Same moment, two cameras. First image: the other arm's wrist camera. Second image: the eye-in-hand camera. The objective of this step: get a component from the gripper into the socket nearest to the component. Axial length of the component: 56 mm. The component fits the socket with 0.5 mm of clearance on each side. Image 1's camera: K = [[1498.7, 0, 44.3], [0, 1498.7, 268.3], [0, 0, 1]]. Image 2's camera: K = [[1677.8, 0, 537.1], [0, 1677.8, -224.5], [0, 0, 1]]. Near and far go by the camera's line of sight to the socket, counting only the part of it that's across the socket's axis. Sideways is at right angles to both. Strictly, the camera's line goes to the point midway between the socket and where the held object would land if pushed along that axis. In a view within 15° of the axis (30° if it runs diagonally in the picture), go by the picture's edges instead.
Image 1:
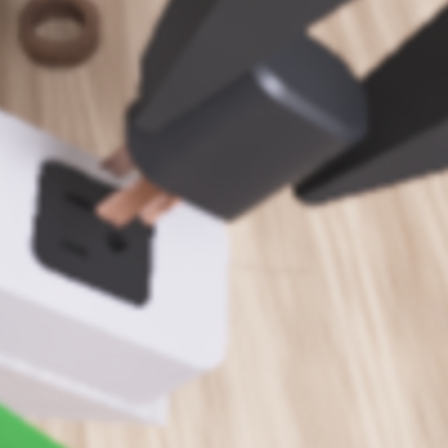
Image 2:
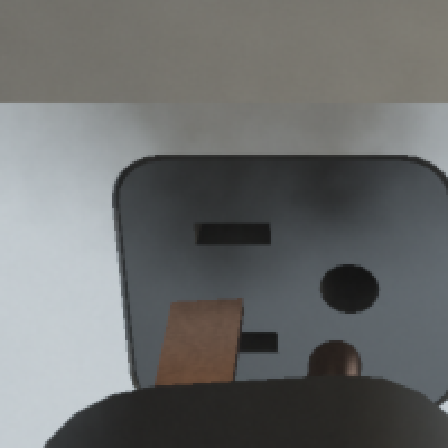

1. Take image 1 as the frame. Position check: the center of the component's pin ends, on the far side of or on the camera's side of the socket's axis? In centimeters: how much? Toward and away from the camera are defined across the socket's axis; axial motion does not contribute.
0.09 cm to the far side
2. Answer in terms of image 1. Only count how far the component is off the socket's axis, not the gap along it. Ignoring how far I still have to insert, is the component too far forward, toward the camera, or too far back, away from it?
It's too far back.
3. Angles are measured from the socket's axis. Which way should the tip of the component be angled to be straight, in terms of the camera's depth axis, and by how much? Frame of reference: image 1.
Away from the camera, 7°
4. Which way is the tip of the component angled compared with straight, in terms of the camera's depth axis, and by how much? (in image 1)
Toward the camera, 7°
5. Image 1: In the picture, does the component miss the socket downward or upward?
It misses upward in the picture.
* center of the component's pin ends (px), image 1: (126, 204)
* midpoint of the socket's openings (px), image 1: (95, 232)
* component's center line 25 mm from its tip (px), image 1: (204, 147)
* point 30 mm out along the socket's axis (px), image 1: (174, 171)
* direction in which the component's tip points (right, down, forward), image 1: [-0.62, 0.45, 0.65]
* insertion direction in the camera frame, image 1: [-0.53, 0.41, 0.74]
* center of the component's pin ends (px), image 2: (269, 363)
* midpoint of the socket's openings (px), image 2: (289, 288)
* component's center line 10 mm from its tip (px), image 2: (262, 434)
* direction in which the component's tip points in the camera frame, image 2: [-0.09, -0.26, 0.96]
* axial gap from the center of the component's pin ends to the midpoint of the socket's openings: 1.23 cm
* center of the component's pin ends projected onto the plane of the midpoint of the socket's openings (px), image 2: (288, 279)
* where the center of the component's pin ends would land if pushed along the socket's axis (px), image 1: (95, 228)
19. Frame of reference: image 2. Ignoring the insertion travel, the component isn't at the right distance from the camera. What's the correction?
Move it farther from the camera.
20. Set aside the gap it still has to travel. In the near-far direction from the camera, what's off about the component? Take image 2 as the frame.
It's too near the camera.
